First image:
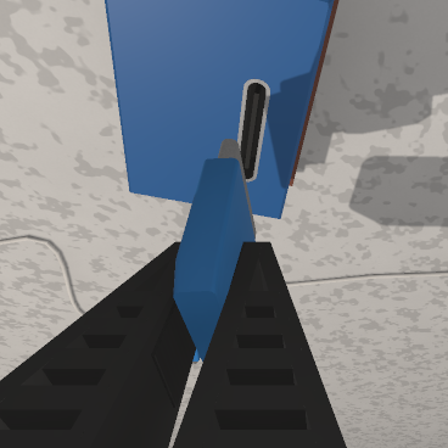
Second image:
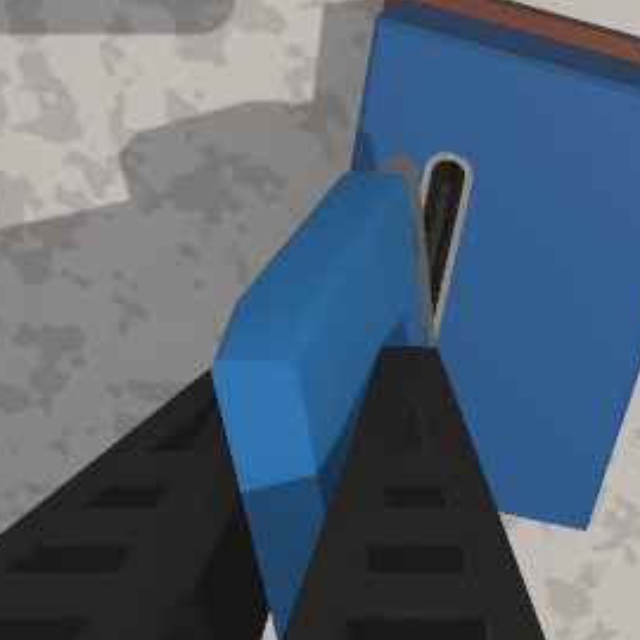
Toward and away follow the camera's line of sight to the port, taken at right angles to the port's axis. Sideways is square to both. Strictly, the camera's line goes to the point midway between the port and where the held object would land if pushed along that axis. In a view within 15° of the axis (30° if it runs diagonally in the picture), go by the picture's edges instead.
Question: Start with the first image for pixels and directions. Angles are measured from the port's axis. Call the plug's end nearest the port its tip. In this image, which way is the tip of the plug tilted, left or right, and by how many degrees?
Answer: Left, 2 degrees
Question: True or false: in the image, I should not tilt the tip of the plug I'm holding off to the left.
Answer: True
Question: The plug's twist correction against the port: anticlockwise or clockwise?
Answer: The twist correction is clockwise.
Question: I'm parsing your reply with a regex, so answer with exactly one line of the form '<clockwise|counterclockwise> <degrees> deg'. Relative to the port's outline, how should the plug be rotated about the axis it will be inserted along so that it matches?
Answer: clockwise 15 deg
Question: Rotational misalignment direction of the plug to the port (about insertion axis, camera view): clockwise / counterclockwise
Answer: counterclockwise
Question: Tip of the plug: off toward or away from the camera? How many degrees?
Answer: Away, 5°
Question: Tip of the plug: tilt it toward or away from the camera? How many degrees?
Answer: Toward, 5°
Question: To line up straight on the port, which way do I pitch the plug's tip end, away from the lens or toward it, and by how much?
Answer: Toward the lens, 5°
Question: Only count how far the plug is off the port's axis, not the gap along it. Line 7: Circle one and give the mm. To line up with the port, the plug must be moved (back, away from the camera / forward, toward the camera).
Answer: Forward, toward the camera, 6 mm
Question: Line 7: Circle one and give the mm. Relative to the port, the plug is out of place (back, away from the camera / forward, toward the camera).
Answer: Back, away from the camera, 6 mm
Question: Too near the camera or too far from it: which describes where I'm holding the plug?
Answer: Too far from it.
